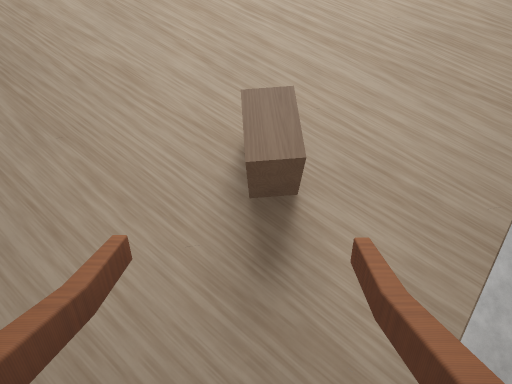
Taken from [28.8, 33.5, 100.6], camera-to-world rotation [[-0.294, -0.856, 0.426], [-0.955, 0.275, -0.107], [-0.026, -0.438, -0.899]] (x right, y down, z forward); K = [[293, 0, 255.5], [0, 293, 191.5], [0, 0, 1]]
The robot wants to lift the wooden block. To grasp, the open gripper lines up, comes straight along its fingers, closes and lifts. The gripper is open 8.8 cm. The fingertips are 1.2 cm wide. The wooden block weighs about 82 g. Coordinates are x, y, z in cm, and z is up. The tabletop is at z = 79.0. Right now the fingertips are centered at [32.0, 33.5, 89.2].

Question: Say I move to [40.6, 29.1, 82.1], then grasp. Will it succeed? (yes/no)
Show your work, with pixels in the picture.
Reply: Open fingertips: [213, 148] and [330, 149]
Their height above the table: 3.1 cm
Way in: clear.
The fingers overlap it by 3.6 cm from their tips.
Width at the pads: 4.0 cm
Once gripped, the pads press on it head-on.
Weight: about 82 g
Center of mass: [270, 144]
The pads can hold that.
Answer: yes

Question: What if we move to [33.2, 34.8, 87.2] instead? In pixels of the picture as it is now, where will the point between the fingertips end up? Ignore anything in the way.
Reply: [208, 244]

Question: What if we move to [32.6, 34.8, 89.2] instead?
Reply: [203, 243]

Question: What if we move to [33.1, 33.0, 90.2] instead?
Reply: [240, 212]

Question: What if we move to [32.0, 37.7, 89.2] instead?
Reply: [132, 282]
